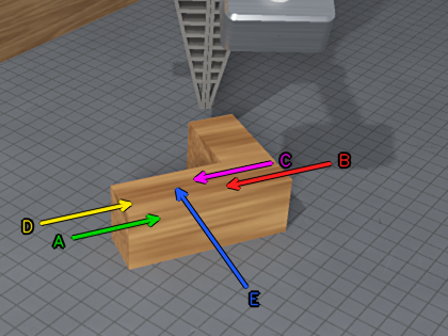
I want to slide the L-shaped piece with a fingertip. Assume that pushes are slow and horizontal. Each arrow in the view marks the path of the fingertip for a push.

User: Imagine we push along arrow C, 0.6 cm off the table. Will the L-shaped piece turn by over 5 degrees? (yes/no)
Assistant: yes
